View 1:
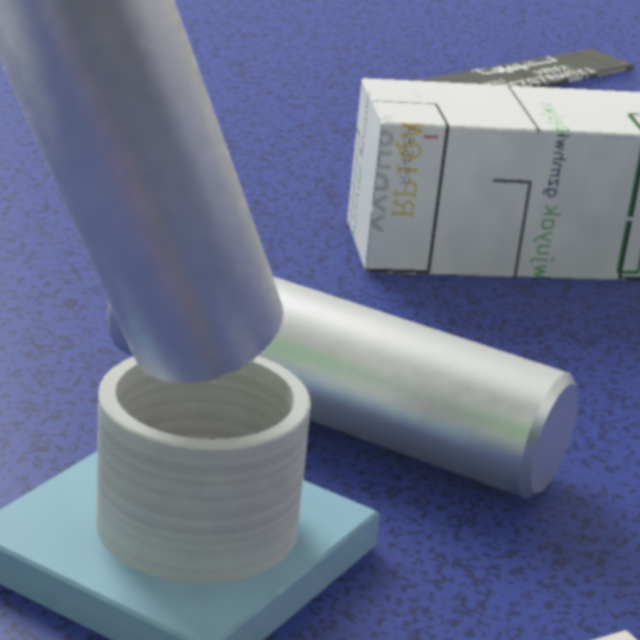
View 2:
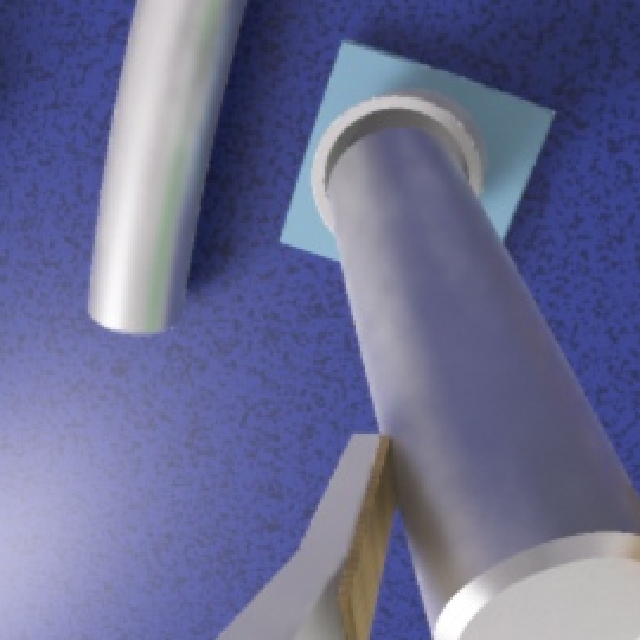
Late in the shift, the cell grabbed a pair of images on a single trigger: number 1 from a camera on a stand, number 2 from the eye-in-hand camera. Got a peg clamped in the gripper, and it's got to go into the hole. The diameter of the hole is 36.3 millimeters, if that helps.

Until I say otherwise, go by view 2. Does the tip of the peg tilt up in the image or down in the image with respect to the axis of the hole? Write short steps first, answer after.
Tip at (394, 186)
50 mm back along its center line: (439, 305)
If it were straight, that would be at (351, 236)
The difference has a component of 77.9 px down in the image
At about 5.47 px/mm, that's 77.9 / 5.47 = 14.2 mm
Its back end leans asin(14.2 / 50) = 16° that way, so its tip points up in the image
Answer: Up
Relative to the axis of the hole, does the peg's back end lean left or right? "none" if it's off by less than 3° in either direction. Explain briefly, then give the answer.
Tip at (394, 186)
50 mm back along its center line: (439, 305)
If it were straight, that would be at (351, 236)
The difference has a component of 80.4 px right
At about 5.64 px/mm, that's 80.4 / 5.64 = 14.3 mm
Its back end leans asin(14.3 / 50) = 17° that way, so its tip points left
Answer: Right
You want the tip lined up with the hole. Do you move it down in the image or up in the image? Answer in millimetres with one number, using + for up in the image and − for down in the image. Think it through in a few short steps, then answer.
Tip at (394, 186), hole at (395, 180)
Gap along the axis ≈ 14.1 mm
Pushed straight in, it lands at (402, 176)
Its miss has a component of 3.2 px up in the image
Scale that way ≈ 3.95 px/mm
Offset = 3.2 / 3.95 = 0.8 mm
Answer: -0.8
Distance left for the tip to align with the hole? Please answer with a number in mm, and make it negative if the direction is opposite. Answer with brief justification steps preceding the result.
Tip at (394, 186), hole at (395, 180)
Gap along the axis ≈ 14.1 mm
Pushed straight in, it lands at (402, 176)
Its miss has a component of 7.2 px right
Scale that way ≈ 4.02 px/mm
Offset = 7.2 / 4.02 = 1.8 mm
Answer: 1.8
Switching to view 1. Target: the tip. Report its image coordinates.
(210, 336)
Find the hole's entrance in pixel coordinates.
(205, 393)
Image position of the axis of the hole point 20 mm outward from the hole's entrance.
(210, 304)
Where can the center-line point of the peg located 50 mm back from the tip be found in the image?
(126, 125)
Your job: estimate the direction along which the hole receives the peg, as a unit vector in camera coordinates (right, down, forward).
[-0.10, 0.87, 0.49]
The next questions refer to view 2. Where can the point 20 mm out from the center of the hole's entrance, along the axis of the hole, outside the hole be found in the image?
(382, 194)
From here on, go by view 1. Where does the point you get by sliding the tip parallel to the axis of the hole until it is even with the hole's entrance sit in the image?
(207, 398)
